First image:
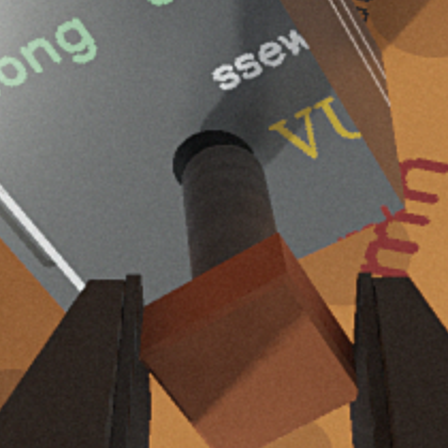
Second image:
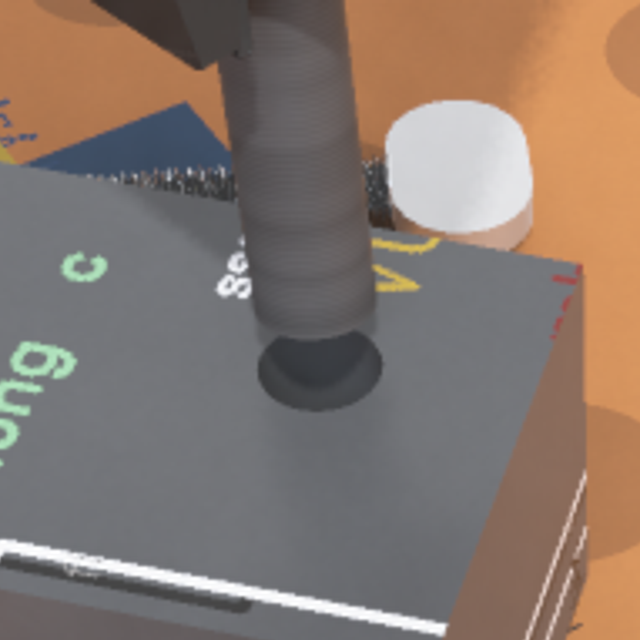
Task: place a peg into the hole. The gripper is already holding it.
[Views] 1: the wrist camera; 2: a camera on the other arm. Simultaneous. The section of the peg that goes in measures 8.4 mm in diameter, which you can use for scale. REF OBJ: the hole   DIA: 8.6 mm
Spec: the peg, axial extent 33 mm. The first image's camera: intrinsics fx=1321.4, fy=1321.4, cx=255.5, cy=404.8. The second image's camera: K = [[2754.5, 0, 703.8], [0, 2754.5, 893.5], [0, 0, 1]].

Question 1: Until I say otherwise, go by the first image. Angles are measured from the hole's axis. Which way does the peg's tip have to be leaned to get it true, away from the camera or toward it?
Toward
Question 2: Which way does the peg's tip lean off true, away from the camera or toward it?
Away
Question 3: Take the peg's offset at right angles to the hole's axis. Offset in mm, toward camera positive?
1.0 mm
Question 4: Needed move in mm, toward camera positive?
-1.0 mm
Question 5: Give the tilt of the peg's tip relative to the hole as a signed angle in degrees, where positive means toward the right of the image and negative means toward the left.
-5°
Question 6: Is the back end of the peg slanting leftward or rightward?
It slants rightward.
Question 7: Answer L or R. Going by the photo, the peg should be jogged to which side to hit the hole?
L
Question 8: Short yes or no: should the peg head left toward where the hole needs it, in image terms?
Yes
